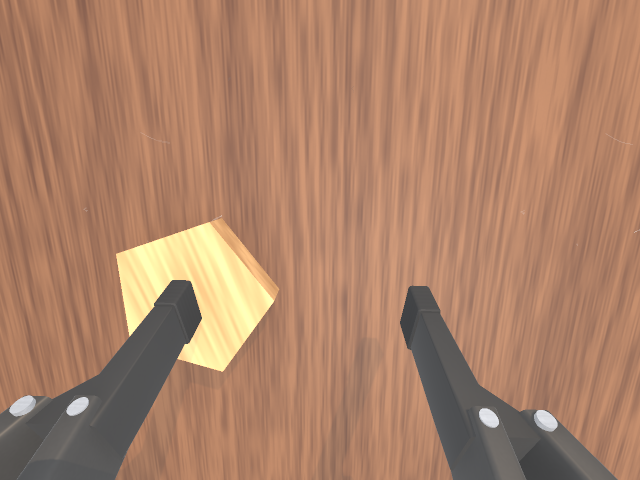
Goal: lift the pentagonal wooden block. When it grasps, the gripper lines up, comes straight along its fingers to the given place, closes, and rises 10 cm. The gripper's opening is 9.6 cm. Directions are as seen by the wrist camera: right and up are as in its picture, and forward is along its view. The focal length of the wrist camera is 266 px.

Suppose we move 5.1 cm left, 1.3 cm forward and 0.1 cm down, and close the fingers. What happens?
It's held firmly, and lifts cleanly.

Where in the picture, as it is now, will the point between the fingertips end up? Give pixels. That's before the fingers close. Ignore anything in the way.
(202, 299)

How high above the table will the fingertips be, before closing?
1.1 cm

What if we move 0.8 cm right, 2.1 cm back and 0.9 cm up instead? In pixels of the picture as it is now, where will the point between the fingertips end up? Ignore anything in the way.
(317, 293)

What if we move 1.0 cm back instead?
(298, 308)
